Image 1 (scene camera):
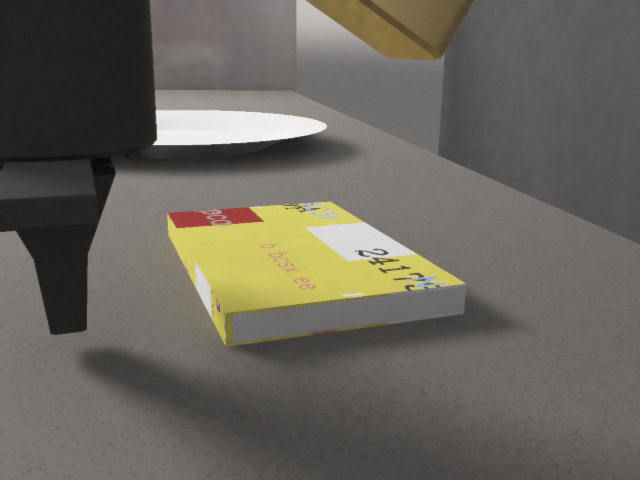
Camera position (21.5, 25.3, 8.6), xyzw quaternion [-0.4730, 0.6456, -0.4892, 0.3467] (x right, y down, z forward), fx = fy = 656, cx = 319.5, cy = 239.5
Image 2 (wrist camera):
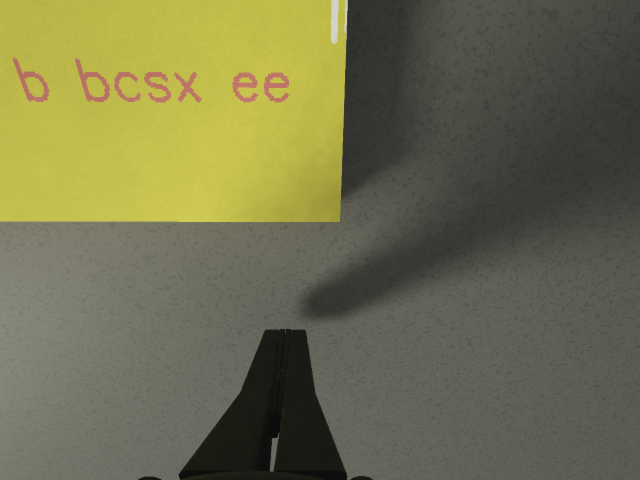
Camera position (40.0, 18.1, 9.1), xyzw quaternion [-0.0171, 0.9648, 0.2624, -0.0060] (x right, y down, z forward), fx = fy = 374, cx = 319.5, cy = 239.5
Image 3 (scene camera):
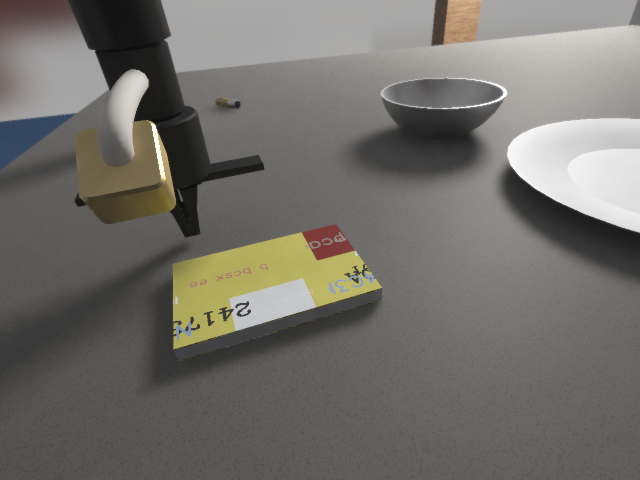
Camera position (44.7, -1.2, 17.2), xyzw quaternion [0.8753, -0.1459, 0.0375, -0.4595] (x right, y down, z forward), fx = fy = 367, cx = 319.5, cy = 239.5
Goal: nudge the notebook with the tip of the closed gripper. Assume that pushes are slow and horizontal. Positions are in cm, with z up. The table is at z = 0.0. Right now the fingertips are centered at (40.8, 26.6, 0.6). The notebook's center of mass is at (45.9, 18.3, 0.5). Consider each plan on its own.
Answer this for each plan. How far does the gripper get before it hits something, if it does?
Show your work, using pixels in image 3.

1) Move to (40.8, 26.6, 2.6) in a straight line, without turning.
Path of the gripper's tip: (192, 233) to (186, 213)
Height above the table: 0.6 cm to 2.6 cm
Nothing is in the way.
Answer: All the way

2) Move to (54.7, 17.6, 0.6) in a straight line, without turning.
Path of the gripper's tip: (192, 233) to (392, 257)
Height above the table: 0.6 cm to 0.6 cm
After 6.7 cm, a finger hits the notebook at (265, 241).
Answer: About 6.7 cm

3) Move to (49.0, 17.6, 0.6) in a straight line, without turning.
Path of the gripper's tip: (192, 233) to (316, 275)
Height above the table: 0.6 cm to 0.6 cm
After 5.1 cm, a finger hits the notebook at (237, 248).
Answer: About 5.1 cm

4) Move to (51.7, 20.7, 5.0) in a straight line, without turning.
Path of the gripper's tip: (192, 233) to (335, 191)
Height above the table: 0.6 cm to 5.0 cm
Nothing is in the way.
Answer: All the way

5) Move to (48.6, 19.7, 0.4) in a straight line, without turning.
Path of the gripper's tip: (192, 233) to (304, 261)
Height above the table: 0.6 cm to 0.4 cm
After 5.6 cm, a finger hits the notebook at (247, 245).
Answer: About 5.6 cm
